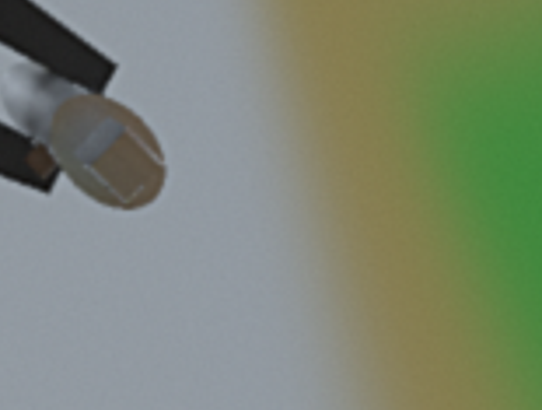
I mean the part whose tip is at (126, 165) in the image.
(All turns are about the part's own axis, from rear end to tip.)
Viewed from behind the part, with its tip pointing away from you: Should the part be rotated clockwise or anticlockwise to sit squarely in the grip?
Clockwise
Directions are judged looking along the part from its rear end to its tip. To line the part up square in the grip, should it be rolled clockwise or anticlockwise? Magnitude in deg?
Clockwise, 16°
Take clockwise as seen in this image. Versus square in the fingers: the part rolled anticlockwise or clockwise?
Clockwise
